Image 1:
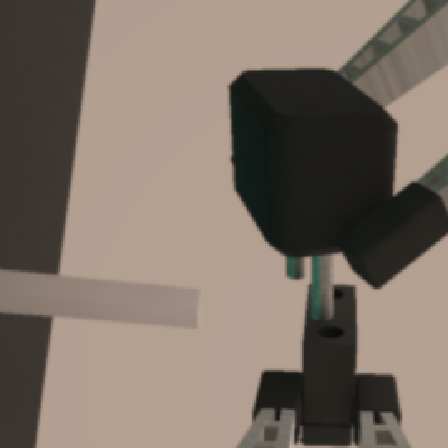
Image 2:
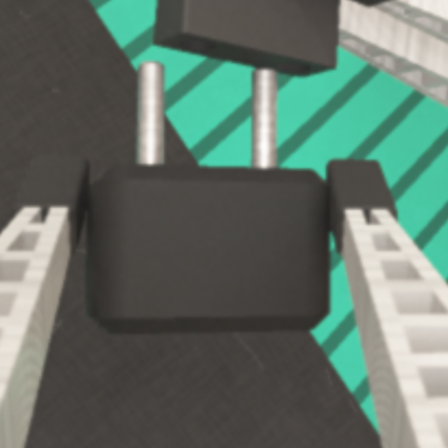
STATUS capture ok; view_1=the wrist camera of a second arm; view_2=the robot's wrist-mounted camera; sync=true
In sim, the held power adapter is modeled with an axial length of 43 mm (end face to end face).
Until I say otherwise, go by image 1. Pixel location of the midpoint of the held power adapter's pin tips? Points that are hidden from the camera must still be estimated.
(308, 296)

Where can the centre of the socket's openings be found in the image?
(331, 312)

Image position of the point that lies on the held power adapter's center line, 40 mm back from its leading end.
(308, 107)

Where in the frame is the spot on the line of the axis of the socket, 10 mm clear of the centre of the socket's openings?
(332, 268)

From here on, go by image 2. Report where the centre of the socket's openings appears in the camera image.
(247, 57)

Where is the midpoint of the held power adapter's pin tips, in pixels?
(208, 66)

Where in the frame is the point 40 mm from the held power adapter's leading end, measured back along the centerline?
(206, 308)

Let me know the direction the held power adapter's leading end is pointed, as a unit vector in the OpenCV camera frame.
[0.00, -0.99, 0.11]

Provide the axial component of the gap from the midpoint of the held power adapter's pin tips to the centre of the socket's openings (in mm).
1.5 mm

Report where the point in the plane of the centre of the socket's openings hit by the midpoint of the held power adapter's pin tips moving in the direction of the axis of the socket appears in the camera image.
(209, 57)

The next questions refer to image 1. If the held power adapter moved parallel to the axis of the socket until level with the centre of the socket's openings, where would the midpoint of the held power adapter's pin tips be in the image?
(308, 302)

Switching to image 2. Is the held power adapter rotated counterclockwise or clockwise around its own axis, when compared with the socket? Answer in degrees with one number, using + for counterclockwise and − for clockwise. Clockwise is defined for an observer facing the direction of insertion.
+19

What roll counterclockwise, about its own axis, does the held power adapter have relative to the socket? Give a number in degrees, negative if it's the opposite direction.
+19

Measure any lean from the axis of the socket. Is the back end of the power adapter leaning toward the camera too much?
No

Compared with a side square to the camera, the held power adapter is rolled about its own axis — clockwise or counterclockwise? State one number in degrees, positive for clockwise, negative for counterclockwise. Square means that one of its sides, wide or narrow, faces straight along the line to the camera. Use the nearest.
+11

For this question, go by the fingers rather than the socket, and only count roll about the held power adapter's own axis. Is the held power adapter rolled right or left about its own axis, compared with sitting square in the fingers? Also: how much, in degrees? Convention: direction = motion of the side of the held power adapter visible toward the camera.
Right, 11 degrees

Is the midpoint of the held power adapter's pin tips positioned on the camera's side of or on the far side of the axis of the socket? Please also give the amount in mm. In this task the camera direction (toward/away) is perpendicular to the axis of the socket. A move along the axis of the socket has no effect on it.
Far side, 2.3 mm

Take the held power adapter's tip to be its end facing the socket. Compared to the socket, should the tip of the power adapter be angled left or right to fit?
Right.

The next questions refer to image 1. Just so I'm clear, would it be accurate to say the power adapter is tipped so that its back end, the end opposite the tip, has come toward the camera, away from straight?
Yes
